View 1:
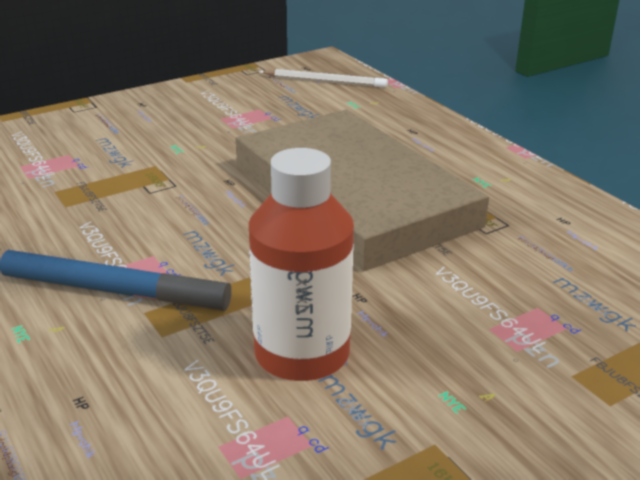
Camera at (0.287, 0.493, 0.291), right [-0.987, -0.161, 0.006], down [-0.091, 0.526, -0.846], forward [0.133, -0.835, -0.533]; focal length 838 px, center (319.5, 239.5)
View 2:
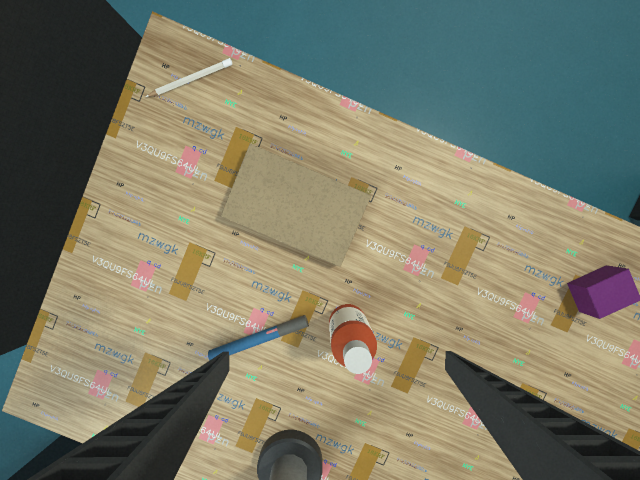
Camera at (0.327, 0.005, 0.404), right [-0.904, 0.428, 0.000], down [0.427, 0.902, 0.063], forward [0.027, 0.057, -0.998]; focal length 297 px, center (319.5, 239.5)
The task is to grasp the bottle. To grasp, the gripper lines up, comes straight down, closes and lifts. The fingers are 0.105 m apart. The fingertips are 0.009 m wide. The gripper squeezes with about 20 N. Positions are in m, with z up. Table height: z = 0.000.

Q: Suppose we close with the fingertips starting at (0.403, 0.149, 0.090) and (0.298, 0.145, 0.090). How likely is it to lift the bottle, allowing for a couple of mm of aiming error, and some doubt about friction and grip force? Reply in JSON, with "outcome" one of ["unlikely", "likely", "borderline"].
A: {"outcome": "likely"}
